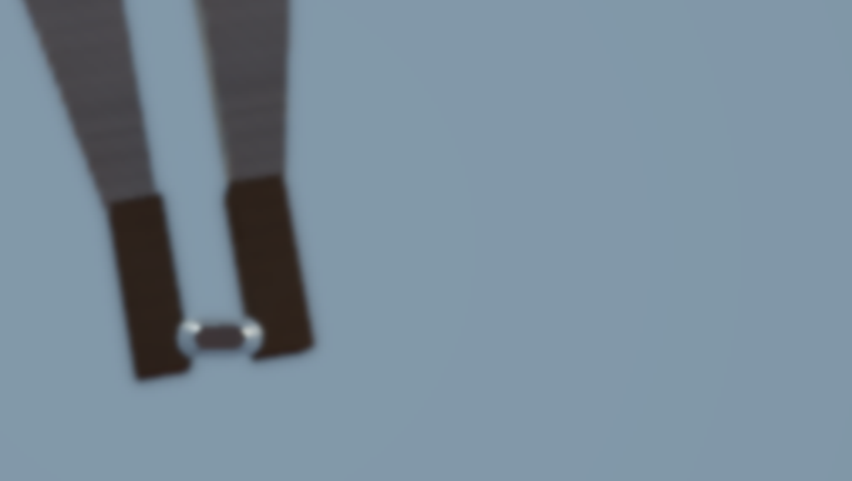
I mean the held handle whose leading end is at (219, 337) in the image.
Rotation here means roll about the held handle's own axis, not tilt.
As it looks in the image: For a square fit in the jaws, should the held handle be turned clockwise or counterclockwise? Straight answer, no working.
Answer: counterclockwise
